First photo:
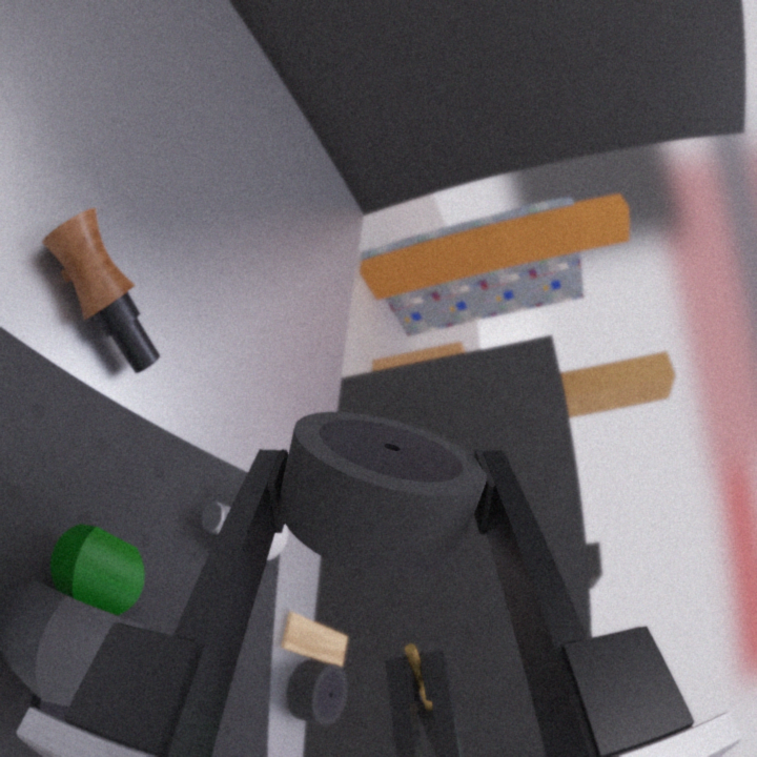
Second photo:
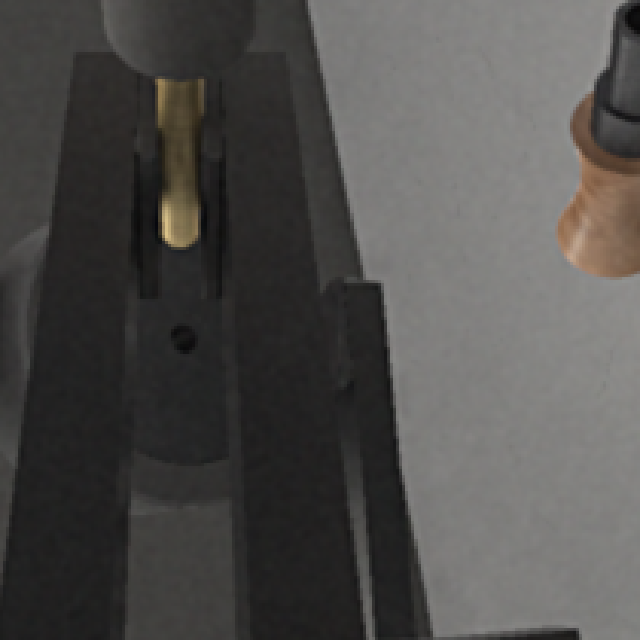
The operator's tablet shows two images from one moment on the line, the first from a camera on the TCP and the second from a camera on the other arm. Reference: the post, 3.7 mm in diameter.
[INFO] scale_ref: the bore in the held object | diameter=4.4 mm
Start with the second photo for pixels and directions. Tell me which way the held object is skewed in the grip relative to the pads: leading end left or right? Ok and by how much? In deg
Right, 15°

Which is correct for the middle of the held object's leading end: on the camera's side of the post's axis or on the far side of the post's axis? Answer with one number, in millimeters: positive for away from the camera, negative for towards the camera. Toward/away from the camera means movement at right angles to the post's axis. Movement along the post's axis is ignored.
+4

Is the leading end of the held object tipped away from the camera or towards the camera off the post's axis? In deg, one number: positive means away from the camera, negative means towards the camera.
-5

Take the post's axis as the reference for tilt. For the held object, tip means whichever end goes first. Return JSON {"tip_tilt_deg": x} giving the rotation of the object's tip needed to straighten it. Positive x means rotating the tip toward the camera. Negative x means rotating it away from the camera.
{"tip_tilt_deg": -5}

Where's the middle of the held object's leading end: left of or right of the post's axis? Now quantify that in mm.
0 mm

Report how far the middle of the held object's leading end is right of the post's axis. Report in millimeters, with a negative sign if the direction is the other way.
0
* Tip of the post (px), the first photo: (410, 648)
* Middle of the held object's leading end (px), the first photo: (370, 520)
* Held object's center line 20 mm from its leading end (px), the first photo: (390, 453)
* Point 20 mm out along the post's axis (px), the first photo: (397, 609)
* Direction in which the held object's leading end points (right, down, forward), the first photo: [-0.25, 0.95, 0.17]
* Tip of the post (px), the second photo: (180, 230)
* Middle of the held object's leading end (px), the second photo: (183, 338)
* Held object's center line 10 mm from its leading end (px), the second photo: (151, 350)
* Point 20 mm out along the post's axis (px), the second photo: (180, 293)
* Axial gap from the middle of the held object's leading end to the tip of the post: 51 mm
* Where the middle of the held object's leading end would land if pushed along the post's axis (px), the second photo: (185, 195)
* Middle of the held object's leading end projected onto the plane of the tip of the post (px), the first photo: (408, 639)

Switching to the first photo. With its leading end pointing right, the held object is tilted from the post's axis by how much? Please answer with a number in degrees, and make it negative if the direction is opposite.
-29

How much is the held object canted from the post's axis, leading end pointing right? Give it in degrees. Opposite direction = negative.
-29
